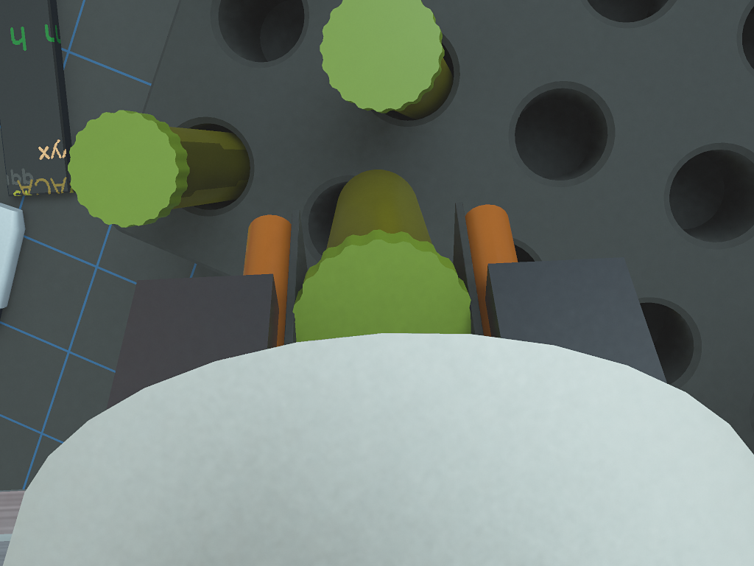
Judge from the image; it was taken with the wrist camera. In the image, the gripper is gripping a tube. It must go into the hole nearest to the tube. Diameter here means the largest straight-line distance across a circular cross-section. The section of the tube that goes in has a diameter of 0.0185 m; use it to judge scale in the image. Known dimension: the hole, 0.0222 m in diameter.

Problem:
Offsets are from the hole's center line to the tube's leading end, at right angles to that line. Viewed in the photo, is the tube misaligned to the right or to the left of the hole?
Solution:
Right
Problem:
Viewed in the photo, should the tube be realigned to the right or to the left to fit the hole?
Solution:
Left
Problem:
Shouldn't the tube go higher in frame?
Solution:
No
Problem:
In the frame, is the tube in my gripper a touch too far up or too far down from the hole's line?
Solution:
up
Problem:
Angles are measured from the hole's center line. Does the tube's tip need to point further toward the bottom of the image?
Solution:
Yes
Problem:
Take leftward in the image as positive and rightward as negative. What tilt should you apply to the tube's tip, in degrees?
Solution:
-8°
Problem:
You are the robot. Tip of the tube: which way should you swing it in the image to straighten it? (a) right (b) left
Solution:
a
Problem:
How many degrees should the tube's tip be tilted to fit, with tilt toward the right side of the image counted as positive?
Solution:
8°
